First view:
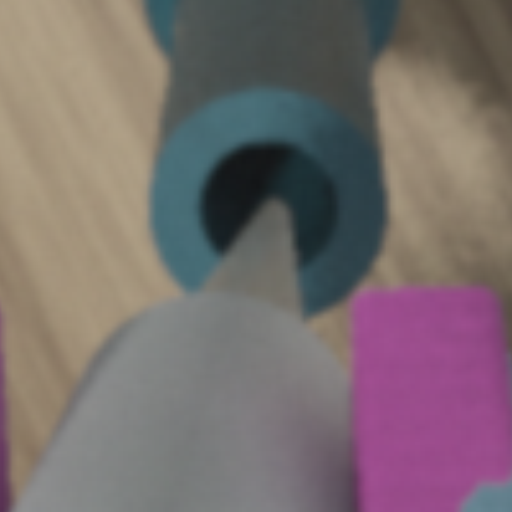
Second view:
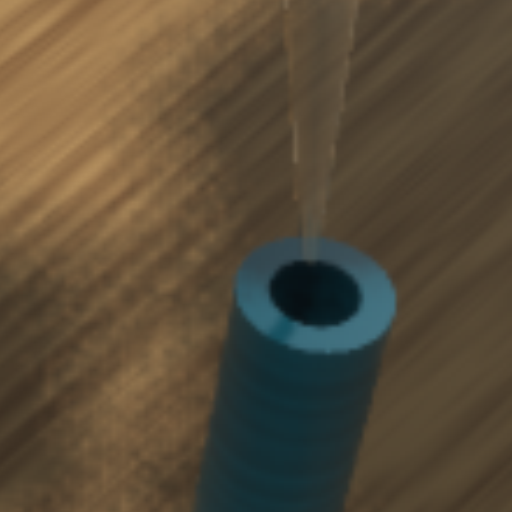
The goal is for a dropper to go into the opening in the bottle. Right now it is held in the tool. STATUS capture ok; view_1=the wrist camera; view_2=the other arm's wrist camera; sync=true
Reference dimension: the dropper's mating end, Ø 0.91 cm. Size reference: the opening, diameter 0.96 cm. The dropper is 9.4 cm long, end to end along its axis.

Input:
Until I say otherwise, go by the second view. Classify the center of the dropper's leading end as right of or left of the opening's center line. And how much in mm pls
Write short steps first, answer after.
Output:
Tip at (309, 255), opening at (315, 293)
Gap along the axis ≈ 5.3 mm
Pushed straight in, it lands at (301, 292)
Its miss has a component of 13.9 px left
Scale that way ≈ 9.86 px/mm
Offset = 13.9 / 9.86 = 1.4 mm
Answer: Left, 1.4 mm
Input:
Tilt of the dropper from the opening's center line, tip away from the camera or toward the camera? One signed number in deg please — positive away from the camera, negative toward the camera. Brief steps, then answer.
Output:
Tip at (309, 255)
30 mm back along its center line: (319, 43)
If it were straight, that would be at (358, 25)
The difference has a component of 23.0 px toward the camera
At about 6.94 px/mm, that's 23.0 / 6.94 = 3.3 mm
Its rear end leans asin(3.3 / 30) = 6° that way, so its tip points away from the camera
Answer: 6
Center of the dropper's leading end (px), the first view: (274, 214)
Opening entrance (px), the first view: (268, 208)
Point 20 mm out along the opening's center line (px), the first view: (266, 317)
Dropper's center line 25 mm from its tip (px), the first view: (253, 296)
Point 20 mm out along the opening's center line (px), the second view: (347, 149)
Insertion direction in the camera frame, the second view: [-0.05, 0.68, 0.73]
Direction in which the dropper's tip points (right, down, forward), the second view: [0.08, 0.62, 0.78]
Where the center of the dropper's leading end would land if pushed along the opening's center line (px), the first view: (274, 188)
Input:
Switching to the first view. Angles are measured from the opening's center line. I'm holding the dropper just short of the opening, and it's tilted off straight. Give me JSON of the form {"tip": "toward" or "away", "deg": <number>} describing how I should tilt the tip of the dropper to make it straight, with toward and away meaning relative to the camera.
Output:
{"tip": "toward", "deg": 8}
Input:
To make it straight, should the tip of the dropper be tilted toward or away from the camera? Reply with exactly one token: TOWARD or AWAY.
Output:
TOWARD
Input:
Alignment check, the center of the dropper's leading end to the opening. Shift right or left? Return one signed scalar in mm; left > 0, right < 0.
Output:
0.4
